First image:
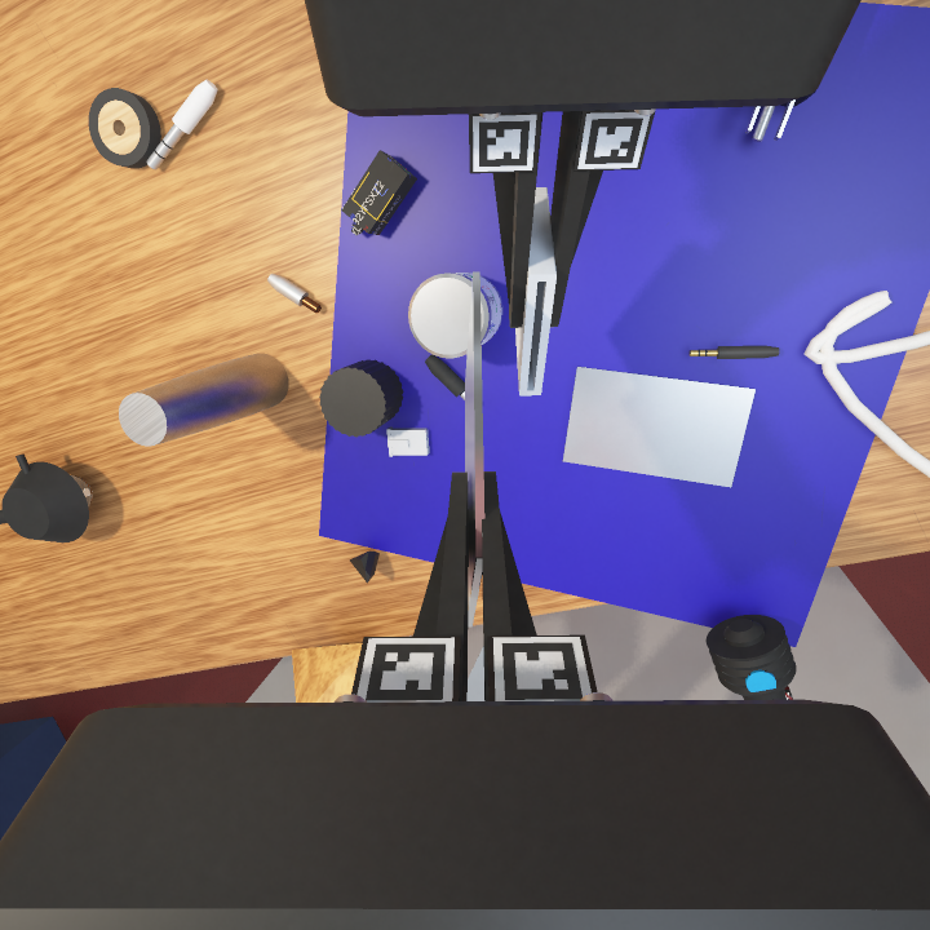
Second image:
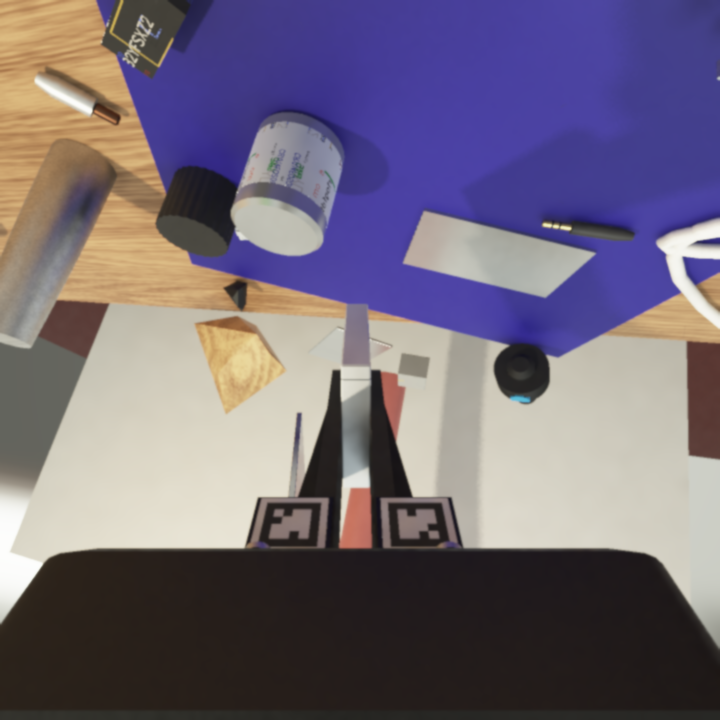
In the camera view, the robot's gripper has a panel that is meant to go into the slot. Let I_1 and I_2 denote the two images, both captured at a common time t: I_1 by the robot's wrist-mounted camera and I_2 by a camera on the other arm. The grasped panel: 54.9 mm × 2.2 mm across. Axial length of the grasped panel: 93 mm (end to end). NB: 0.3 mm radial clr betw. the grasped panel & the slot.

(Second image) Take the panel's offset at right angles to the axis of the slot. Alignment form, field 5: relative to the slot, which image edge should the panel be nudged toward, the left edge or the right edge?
Right edge

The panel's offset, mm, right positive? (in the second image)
-22.8 mm

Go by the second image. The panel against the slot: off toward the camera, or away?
toward the camera

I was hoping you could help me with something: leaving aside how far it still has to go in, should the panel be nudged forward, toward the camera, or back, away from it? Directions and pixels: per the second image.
back
